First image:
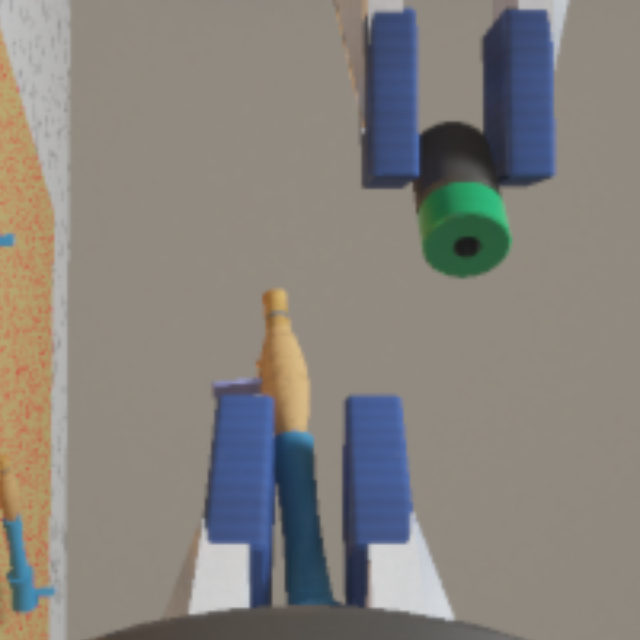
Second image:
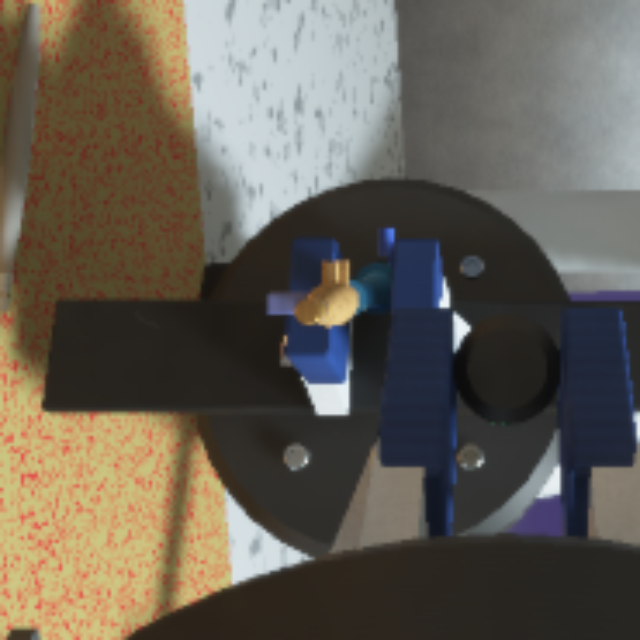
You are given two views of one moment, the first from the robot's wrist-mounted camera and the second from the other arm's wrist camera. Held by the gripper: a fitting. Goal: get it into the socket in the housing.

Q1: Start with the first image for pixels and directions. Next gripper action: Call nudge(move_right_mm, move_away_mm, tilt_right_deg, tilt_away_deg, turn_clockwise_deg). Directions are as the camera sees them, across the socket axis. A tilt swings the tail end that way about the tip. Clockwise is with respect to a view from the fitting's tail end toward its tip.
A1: nudge(28.6, -5.9, -4, -11, 0)
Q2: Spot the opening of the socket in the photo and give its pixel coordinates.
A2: (467, 247)
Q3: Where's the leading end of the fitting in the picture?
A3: (274, 295)
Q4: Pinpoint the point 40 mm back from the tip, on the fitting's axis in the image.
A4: (304, 555)
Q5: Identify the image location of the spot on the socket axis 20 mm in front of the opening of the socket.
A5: (486, 349)
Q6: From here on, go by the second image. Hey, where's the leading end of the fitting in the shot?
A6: (306, 312)
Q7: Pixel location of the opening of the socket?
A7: (507, 376)
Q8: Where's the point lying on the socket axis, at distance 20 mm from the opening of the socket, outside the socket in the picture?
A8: (507, 382)
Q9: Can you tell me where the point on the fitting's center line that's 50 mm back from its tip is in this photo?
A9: (380, 287)
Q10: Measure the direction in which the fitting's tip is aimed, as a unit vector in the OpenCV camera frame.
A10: [-0.10, -0.07, -0.99]
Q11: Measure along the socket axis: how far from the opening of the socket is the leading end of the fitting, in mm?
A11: 0 mm
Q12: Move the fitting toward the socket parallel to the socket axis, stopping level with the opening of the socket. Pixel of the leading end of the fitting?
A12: (306, 311)
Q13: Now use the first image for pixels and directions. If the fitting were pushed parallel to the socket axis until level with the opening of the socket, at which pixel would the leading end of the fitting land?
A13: (274, 293)
